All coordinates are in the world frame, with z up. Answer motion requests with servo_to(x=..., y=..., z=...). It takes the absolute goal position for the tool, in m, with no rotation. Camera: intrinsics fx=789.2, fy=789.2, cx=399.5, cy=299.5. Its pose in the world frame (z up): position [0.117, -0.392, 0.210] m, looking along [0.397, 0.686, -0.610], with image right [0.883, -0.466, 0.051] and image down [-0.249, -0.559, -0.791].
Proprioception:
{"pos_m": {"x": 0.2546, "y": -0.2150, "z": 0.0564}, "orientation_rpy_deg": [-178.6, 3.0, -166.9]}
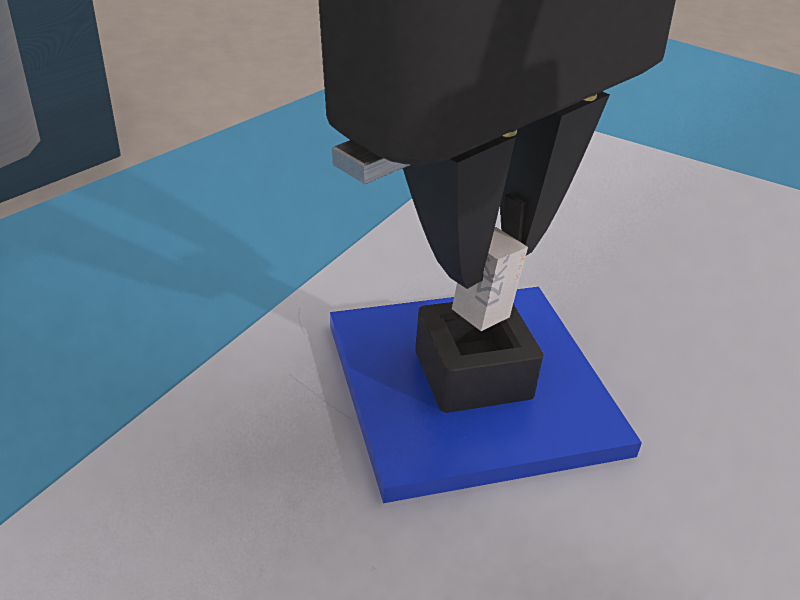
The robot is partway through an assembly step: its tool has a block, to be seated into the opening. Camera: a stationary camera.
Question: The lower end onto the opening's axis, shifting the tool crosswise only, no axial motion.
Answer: servo_to(x=0.2555, y=-0.2145, z=0.0564)

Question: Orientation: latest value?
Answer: [-178.6, 3.0, -166.9]

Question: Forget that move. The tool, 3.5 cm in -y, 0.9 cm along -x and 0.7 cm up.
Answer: servo_to(x=0.2456, y=-0.2500, z=0.0634)
